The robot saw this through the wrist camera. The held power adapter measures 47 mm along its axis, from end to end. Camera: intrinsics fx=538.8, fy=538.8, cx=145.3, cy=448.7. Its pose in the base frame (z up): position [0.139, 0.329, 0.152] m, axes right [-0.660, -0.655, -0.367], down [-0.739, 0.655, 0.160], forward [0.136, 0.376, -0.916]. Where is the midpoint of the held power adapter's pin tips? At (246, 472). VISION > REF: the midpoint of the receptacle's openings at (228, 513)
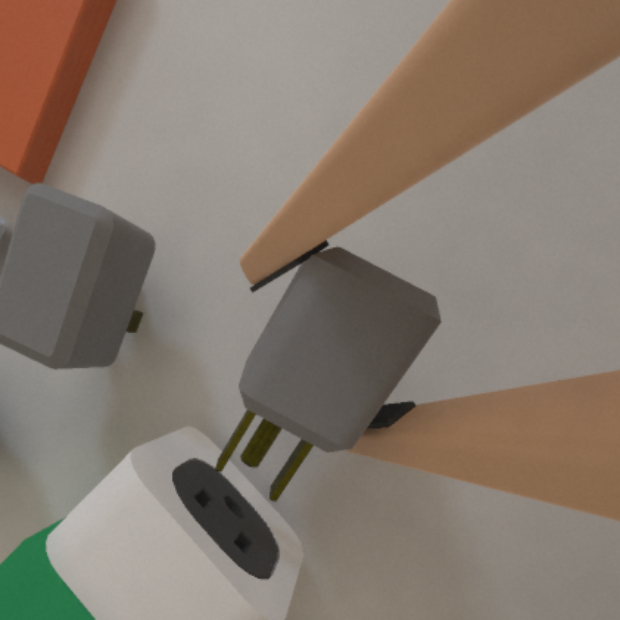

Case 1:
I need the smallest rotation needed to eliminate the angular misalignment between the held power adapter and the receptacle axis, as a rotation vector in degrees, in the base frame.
[4, 0, -16]
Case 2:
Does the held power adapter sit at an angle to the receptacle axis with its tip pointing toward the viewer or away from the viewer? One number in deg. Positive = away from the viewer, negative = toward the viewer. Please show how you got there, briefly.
If it were straight, the held power adapter would be seen about 74° from end-on
It's seen about 70° from end-on
Its tail end leans 74 - 70 = 4° toward the viewer, so its tip points away from the viewer
Final answer: 4
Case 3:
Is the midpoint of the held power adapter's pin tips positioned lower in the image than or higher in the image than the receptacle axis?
Higher
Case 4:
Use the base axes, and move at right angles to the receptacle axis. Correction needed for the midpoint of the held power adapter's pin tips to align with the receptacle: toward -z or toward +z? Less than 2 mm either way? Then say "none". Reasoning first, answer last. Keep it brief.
Move toward the bottom of the picture ≈ 4.3 mm, along [-1.00, 0.00, 0.04]
Move away from the viewer ≈ 0.5 mm, along [-0.04, 0.00, -1.00]
z: 4.3 × 0.04 + 0.5 × -1.0 = -0.3 mm
Final answer: none
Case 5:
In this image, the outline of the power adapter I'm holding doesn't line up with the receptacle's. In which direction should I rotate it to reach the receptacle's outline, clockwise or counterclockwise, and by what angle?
Clockwise, 12°.
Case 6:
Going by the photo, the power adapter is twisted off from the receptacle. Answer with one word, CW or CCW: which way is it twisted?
CCW
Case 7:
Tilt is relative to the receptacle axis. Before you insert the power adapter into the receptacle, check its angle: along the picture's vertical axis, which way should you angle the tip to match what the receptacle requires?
Up
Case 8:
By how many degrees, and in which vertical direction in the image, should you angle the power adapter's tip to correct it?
15° up
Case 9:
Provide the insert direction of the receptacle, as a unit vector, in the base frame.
[0.00, 1.00, 0.00]
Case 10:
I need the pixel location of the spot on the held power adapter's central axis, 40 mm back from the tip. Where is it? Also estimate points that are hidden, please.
(351, 305)
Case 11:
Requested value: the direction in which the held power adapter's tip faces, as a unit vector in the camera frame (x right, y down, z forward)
[-0.43, 0.82, 0.39]
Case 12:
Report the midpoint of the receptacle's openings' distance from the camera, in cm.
12.5 cm
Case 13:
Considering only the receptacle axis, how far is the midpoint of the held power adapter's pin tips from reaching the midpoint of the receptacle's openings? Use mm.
9.8 mm
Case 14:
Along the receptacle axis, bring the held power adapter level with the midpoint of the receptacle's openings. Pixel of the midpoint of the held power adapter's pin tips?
(215, 499)
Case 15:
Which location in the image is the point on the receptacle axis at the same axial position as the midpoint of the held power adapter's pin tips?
(260, 486)
